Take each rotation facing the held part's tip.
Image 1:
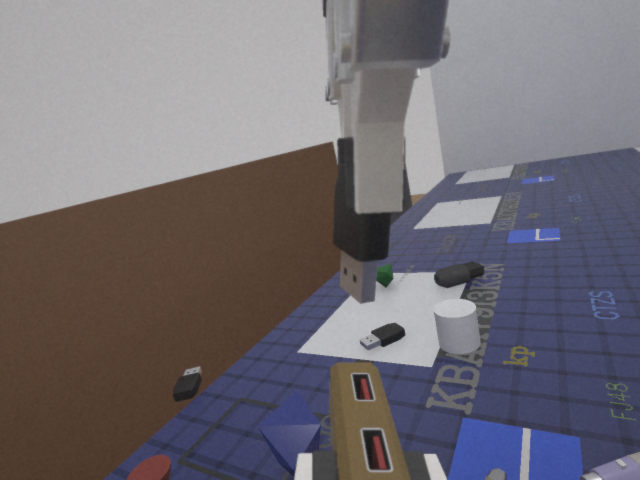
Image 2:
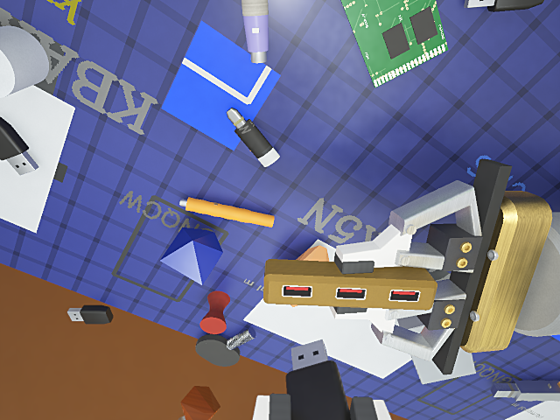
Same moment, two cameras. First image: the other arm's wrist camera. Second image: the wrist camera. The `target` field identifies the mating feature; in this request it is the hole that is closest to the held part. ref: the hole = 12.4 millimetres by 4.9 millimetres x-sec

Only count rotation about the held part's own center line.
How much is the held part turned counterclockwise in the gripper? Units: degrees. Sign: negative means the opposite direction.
-21.5
